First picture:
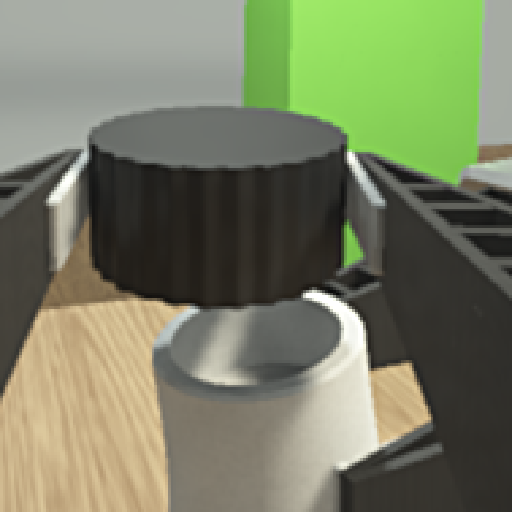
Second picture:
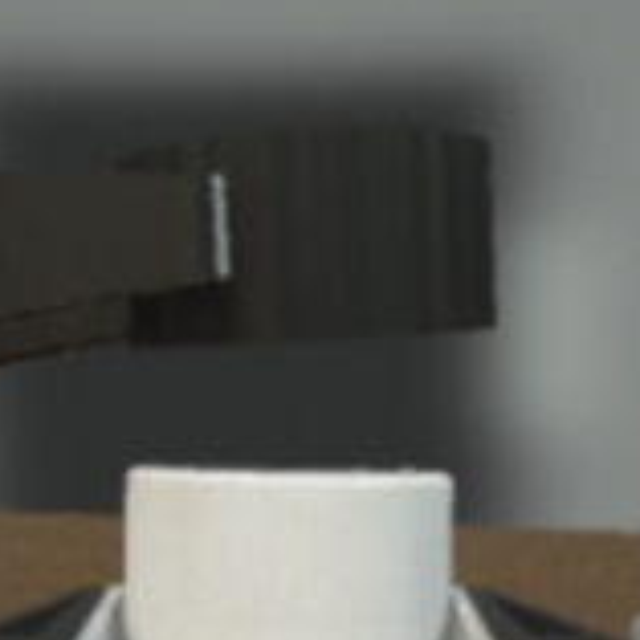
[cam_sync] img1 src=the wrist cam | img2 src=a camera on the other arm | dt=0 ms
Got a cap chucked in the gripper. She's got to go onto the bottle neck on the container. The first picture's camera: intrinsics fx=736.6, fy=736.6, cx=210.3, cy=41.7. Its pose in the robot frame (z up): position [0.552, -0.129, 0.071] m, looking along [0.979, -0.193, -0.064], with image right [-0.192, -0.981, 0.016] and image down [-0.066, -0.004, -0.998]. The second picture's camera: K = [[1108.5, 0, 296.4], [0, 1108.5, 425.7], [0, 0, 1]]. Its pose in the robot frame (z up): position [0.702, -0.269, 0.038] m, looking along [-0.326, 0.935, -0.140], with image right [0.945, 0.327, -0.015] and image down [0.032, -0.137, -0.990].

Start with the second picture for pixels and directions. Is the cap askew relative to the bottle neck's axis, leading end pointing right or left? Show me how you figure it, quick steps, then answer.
Leading end at (312, 336)
10 mm back along its center line: (307, 244)
If it were straight, that would be at (314, 246)
The difference has a component of 6.7 px left
At about 9.15 px/mm, that's 6.7 / 9.15 = 0.7 mm
Its tail end leans asin(0.7 / 10) = 4° that way, so its leading end points right
Answer: right

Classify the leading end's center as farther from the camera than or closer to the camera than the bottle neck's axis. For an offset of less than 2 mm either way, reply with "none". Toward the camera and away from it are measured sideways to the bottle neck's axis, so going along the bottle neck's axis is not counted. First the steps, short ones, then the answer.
The second picture: leading end at (312, 336), bottle neck at (289, 471)
The first picture: leading end at (217, 250), bottle neck at (255, 333)
Let g be the gap along the axis, d the offset away from the second picture's camera, and s the offset to the right in the second picture
s ≈ 2.1 mm
In the second picture it looks 14.7 mm out along the axis: 1.0 g + 0.02 d = 14.7
In the first picture it looks -4.2 mm across the axis (right is positive): -0.87 d - 0.49 s = -4.2
Solving: g = 14.6 mm, d = 3.6 mm
Answer: farther

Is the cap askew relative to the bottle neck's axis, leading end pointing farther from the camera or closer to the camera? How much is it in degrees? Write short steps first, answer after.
If it were straight, the cap would be seen about 96° from end-on
It's seen about 89° from end-on
Its tail end leans 96 - 89 = 7° closer to the camera, so its leading end points farther from the camera
Answer: 7 degrees farther
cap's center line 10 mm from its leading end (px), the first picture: (217, 188)
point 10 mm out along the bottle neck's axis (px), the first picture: (247, 274)
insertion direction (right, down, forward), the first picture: [0.14, 0.98, 0.11]
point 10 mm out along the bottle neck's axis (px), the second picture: (291, 377)
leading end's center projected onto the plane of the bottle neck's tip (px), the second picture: (309, 470)
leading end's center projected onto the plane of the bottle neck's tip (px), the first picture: (229, 337)
